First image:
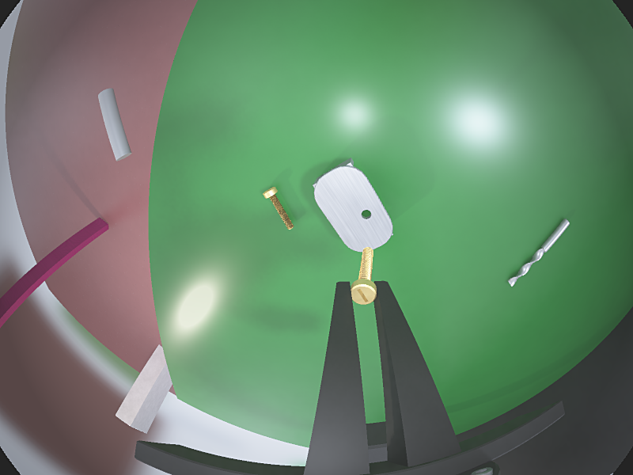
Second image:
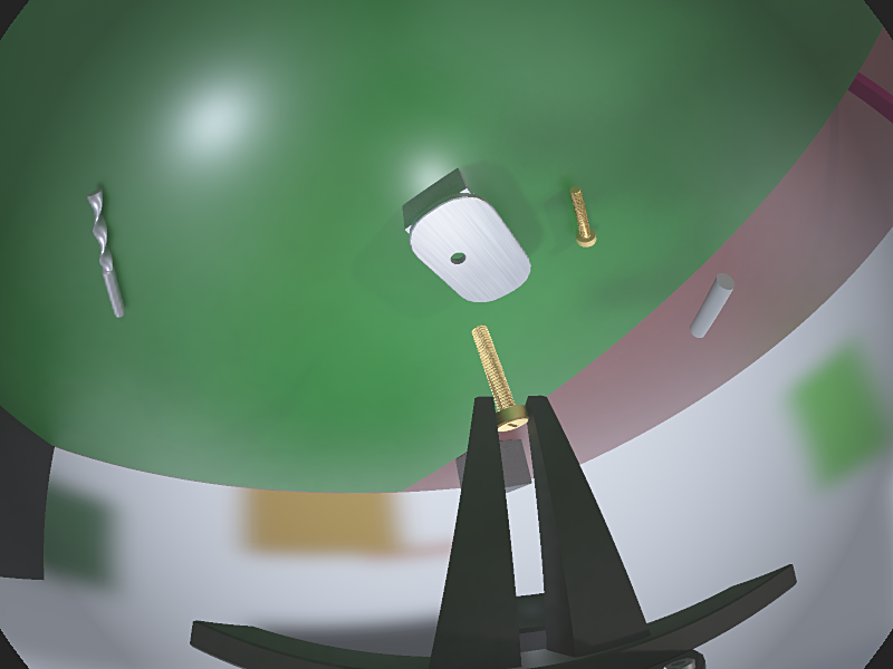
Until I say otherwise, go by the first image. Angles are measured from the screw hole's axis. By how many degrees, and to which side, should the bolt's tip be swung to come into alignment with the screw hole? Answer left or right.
5 degrees, left

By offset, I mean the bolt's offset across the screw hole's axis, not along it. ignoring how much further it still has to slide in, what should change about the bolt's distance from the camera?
make it closer

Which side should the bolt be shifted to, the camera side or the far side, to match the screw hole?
The camera side, 2.7 mm.

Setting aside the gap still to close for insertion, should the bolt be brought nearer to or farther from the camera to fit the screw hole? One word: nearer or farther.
nearer

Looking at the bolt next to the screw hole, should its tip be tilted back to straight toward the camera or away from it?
Its tip should be tilted back toward the camera.
